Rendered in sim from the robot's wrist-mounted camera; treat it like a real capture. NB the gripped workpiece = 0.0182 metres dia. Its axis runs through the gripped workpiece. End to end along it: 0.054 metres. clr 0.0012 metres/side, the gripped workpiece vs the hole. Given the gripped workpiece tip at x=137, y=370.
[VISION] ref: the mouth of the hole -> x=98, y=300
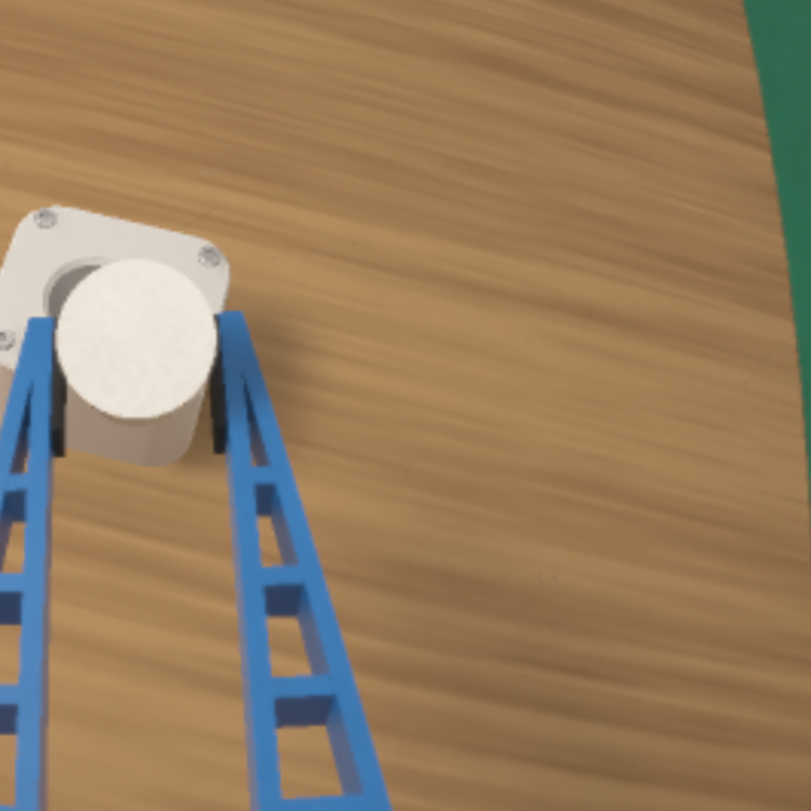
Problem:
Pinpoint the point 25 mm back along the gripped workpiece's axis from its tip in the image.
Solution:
x=136, y=358
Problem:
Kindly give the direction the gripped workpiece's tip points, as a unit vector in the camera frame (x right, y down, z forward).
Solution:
[0.02, 0.12, 0.99]
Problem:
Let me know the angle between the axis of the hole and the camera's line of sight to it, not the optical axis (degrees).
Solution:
36
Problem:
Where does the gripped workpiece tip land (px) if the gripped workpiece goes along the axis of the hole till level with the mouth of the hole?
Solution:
x=117, y=486
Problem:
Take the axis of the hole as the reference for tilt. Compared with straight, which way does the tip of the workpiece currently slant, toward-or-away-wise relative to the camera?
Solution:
Away from the camera
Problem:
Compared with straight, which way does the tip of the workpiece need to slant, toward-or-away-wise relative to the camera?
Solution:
Toward the camera
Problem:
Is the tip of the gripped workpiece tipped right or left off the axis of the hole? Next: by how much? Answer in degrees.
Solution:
2° right
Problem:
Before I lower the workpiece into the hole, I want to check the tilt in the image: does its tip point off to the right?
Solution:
Yes
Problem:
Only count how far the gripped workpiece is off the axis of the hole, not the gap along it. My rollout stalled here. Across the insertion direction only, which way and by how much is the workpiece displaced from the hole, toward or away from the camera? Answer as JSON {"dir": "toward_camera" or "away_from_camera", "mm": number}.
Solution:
{"dir": "toward_camera", "mm": 42.1}
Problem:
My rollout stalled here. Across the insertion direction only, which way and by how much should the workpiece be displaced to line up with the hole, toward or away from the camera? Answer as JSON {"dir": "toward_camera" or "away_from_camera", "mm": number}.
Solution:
{"dir": "away_from_camera", "mm": 42.1}
